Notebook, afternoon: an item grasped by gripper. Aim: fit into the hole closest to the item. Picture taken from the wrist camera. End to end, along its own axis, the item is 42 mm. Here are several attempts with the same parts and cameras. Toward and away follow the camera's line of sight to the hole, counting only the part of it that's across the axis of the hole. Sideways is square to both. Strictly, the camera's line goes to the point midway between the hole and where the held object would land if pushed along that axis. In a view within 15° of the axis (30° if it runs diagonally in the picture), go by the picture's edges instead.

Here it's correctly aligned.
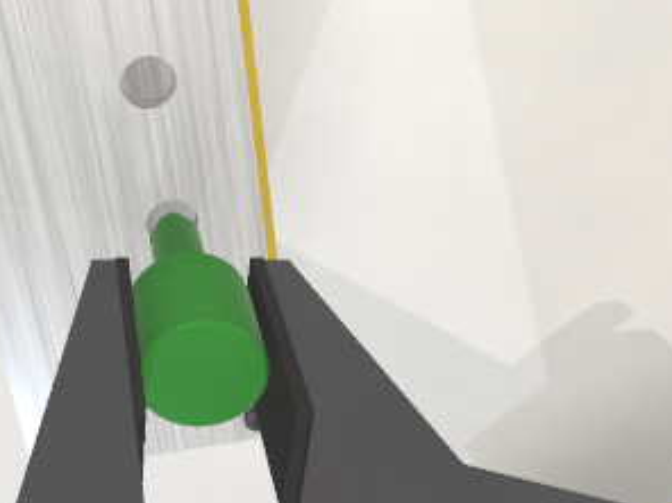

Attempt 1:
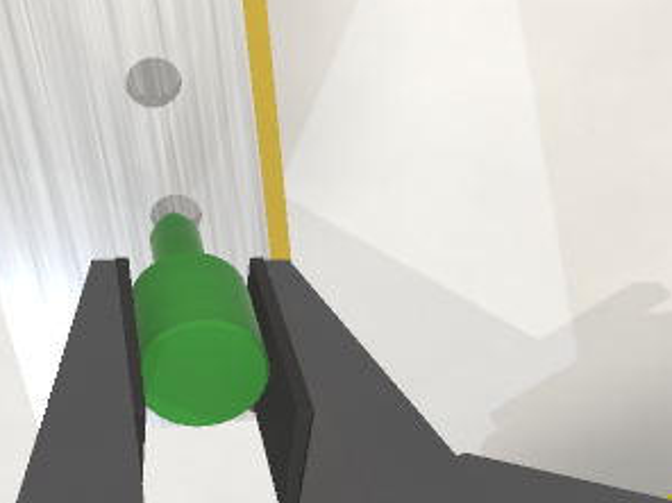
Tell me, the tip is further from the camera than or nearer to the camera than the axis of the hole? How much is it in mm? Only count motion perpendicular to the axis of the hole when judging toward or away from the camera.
nearer, 1.1 mm

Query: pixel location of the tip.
(172, 223)

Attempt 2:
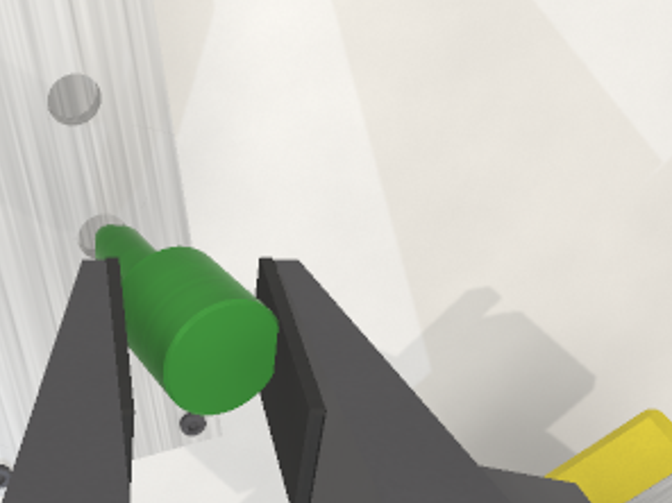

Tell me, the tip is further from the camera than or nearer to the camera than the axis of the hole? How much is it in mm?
nearer, 1.6 mm

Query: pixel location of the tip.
(106, 236)

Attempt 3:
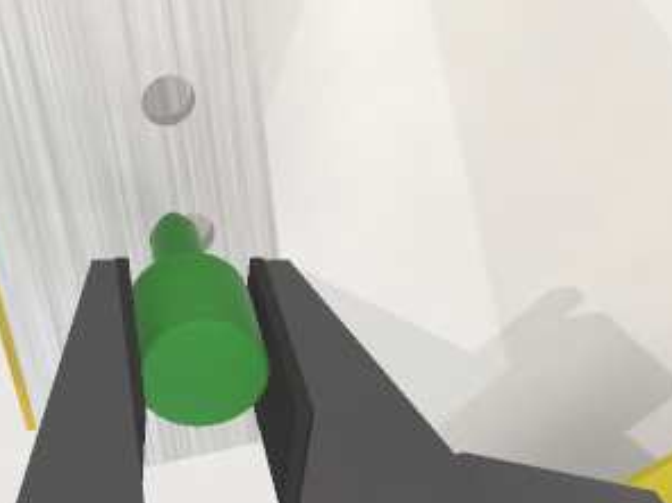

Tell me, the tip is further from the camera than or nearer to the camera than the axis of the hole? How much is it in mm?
nearer, 5.5 mm

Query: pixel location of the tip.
(172, 223)
